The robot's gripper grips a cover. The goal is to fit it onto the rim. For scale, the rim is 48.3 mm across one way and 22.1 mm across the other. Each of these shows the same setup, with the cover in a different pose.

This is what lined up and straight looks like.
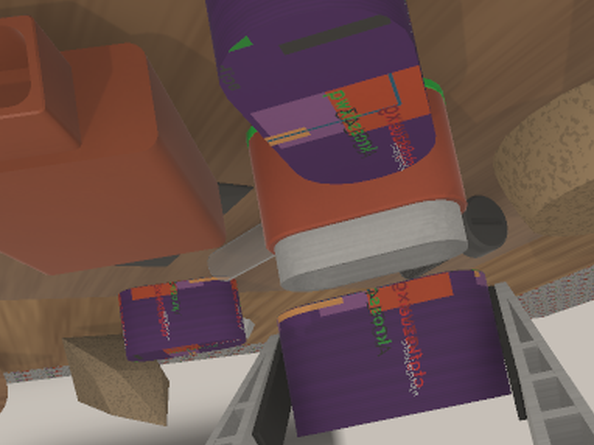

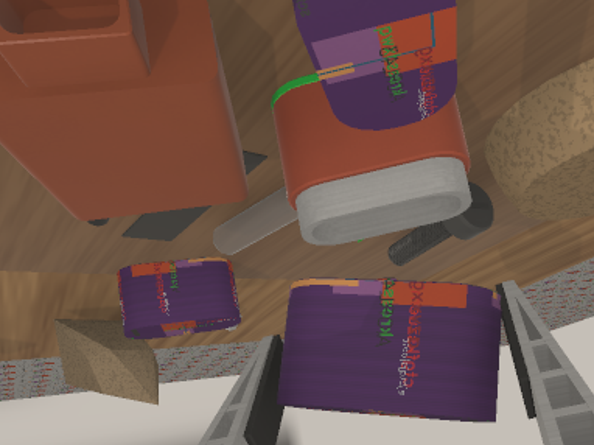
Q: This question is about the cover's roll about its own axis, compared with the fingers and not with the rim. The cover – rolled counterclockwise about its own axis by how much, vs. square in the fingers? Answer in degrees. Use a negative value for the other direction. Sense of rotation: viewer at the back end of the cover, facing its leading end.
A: -2

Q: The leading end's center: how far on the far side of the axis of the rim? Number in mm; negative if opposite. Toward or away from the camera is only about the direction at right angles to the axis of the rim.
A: -13

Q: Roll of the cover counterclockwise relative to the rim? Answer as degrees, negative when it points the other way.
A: +2

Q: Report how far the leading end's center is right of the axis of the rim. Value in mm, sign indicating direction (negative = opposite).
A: -2
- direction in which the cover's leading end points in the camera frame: [0.08, -0.98, 0.17]

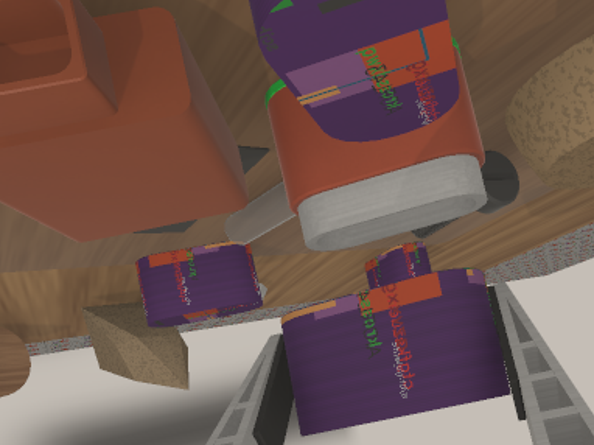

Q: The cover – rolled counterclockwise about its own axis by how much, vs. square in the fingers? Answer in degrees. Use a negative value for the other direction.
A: +9

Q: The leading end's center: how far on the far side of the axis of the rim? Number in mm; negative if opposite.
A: -4

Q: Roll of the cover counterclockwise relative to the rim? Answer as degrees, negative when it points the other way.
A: +8

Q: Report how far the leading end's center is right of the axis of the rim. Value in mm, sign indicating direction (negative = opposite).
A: -8
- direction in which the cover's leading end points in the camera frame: [-0.20, -0.97, 0.13]

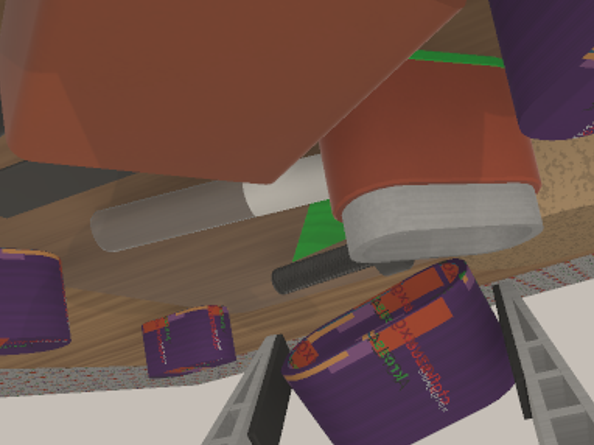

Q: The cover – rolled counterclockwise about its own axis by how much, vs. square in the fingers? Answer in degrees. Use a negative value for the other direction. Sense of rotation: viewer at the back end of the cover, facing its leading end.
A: -4

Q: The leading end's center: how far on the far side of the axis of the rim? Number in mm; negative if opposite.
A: +9

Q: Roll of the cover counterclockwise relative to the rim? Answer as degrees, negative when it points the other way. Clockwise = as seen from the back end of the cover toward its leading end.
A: +34

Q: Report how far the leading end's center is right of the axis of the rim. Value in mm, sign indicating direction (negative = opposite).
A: -22
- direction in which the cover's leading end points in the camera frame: [-0.50, -0.80, -0.34]

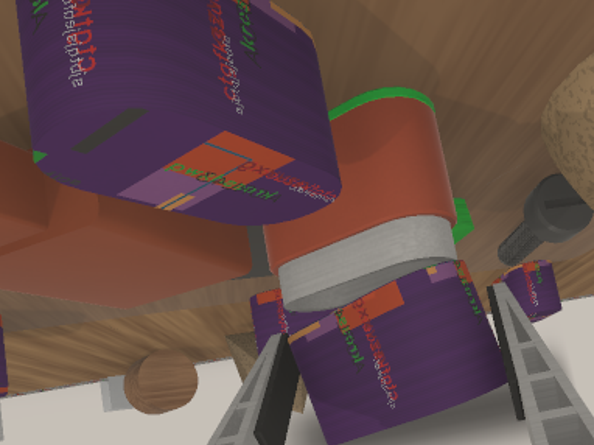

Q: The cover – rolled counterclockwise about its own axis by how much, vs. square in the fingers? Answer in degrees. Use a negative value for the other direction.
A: +30

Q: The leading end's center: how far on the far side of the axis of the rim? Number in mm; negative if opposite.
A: 0

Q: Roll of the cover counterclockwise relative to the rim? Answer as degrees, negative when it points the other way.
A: +8

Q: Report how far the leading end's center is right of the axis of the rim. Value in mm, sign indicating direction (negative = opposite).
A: 0
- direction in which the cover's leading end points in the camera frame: [-0.37, -0.93, 0.06]

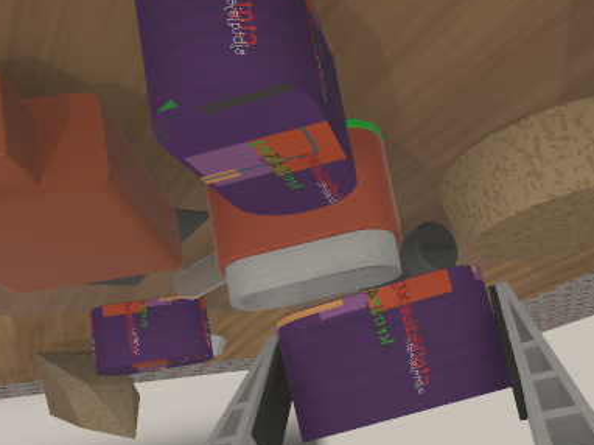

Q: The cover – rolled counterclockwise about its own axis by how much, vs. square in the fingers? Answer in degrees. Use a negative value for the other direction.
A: -2

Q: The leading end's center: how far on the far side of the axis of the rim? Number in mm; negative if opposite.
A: -15

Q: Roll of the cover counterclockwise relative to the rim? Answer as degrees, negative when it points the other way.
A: 0

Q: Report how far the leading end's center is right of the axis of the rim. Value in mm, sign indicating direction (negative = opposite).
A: +15
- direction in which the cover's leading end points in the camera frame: [-0.26, -0.96, 0.13]

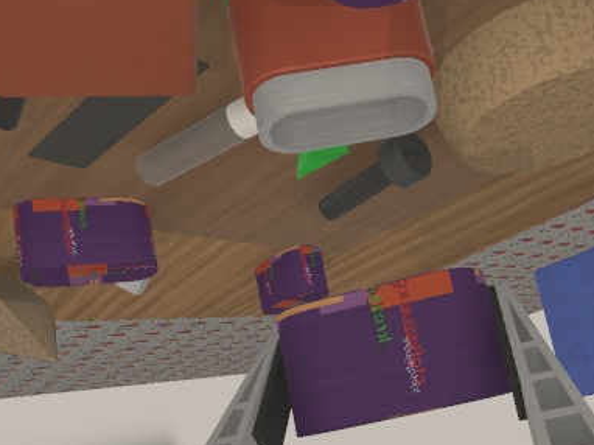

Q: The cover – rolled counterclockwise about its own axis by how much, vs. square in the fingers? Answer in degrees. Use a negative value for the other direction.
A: -1

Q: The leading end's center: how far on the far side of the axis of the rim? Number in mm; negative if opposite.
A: -2

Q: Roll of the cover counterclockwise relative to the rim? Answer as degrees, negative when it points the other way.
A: +13

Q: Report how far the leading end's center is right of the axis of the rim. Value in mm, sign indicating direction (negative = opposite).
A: -2
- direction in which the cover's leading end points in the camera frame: [-0.20, -0.97, 0.16]
